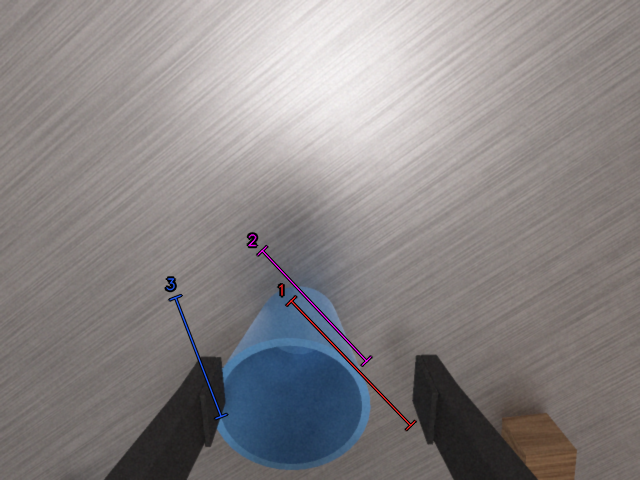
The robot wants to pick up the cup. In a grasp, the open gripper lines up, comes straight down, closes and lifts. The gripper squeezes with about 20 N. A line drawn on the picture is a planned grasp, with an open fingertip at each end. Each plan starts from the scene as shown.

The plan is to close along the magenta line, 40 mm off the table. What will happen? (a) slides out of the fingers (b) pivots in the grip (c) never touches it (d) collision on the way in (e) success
d

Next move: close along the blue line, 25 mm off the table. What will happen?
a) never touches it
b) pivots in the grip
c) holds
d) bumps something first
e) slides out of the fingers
a
